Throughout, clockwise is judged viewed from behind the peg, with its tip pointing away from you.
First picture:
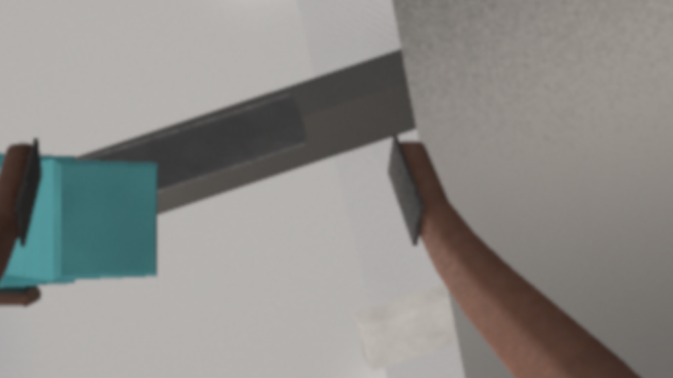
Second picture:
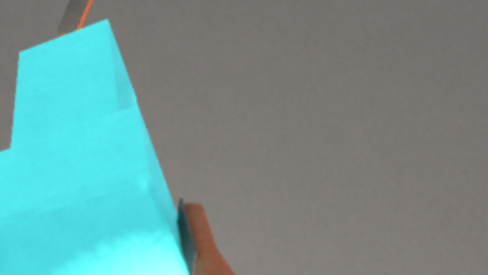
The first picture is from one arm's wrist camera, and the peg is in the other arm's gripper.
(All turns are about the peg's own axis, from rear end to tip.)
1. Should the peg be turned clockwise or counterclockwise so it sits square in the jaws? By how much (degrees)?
Clockwise, 21 deg
